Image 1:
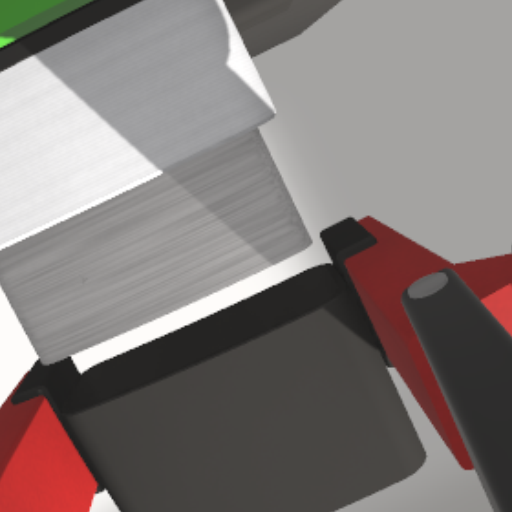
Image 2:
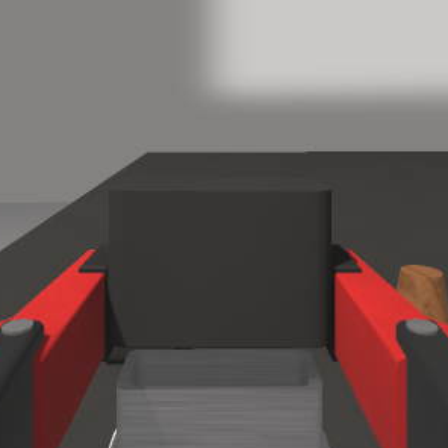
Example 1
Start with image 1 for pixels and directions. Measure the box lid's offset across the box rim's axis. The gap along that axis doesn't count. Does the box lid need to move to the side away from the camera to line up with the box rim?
No
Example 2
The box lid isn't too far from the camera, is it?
Yes, it is.
